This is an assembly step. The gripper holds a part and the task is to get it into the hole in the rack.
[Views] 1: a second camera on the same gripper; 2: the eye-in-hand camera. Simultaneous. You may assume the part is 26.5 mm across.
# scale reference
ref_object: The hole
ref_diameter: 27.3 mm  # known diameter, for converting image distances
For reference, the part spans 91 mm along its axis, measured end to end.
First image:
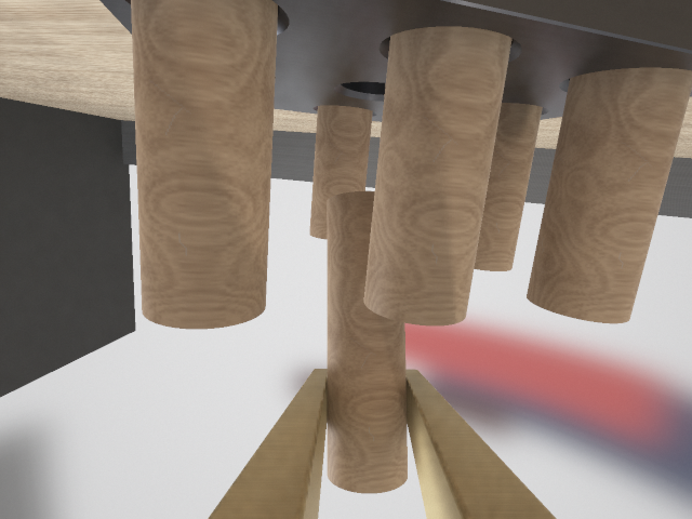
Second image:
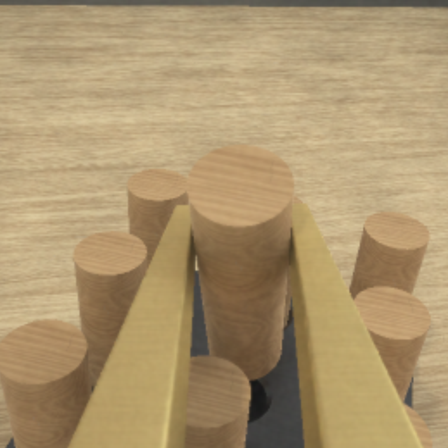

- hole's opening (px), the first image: (377, 92)
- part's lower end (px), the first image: (364, 201)
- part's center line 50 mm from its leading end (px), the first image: (366, 345)
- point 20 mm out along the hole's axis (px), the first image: (372, 151)
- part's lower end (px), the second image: (245, 346)
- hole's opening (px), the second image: (234, 393)
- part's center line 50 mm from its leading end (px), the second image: (242, 273)
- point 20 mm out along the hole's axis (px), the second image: (237, 360)
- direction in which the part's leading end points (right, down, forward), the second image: [0.02, 0.59, 0.81]
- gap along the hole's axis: 37.7 mm
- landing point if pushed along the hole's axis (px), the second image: (237, 412)
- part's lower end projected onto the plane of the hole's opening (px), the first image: (375, 86)
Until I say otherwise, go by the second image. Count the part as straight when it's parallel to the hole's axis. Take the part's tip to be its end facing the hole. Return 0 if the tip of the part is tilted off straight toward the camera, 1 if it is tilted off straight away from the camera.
1
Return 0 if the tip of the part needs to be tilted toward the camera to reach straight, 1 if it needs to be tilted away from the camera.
0
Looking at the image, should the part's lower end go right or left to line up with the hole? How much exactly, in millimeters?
left, 2.2 mm
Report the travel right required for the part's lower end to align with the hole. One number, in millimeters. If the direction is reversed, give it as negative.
-2.2
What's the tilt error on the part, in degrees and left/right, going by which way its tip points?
3.6° right
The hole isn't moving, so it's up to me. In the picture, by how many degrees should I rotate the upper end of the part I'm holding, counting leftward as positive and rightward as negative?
-3.6°
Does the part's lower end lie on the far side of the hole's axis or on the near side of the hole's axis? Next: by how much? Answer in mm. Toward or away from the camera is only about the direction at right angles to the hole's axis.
near side, 9.4 mm
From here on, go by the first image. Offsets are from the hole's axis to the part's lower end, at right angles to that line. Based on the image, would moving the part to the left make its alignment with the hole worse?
Yes
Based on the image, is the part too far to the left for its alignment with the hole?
Yes
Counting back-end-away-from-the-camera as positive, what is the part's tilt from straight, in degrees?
-18.0 degrees
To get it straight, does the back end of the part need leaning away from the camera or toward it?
Away from the camera
